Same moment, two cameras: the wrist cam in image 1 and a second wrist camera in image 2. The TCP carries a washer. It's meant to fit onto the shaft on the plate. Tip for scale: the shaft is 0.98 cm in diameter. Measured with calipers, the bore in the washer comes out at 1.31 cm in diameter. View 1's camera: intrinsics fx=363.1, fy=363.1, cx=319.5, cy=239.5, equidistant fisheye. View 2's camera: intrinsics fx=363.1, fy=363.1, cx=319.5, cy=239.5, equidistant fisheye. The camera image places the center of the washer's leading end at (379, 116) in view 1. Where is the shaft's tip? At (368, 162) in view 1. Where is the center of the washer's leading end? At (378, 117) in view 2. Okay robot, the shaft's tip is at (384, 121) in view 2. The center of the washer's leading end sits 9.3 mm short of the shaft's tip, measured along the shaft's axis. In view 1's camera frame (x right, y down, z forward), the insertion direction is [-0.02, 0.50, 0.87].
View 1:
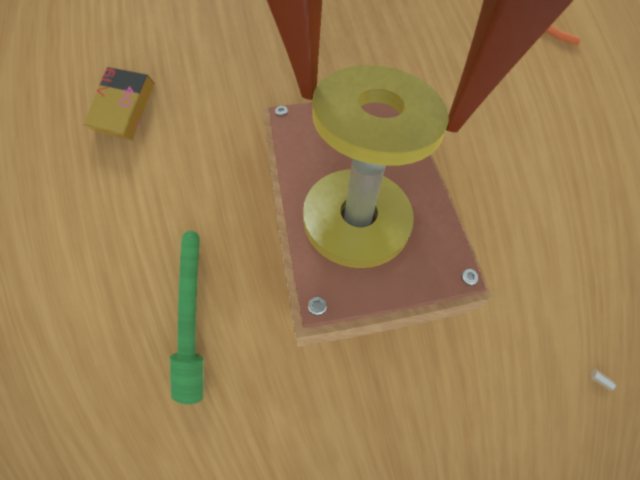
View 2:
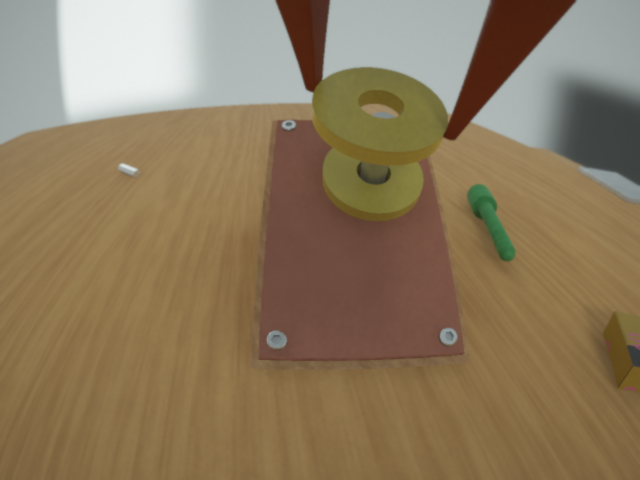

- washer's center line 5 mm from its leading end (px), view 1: (381, 103)
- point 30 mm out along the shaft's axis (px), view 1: (384, 77)
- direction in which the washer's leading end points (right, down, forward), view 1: [-0.02, 0.49, 0.87]
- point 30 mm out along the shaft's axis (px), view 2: (400, 41)
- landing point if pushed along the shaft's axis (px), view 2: (374, 140)
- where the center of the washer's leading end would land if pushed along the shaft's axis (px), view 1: (374, 139)
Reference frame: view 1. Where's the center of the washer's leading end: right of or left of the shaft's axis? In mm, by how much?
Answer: right, 0.4 mm
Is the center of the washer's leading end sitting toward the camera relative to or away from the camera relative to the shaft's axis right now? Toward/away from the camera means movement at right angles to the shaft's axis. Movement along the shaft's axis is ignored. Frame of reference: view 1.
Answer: away
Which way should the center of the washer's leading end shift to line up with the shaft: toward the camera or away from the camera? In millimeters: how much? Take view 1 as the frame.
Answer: toward, 10.2 mm
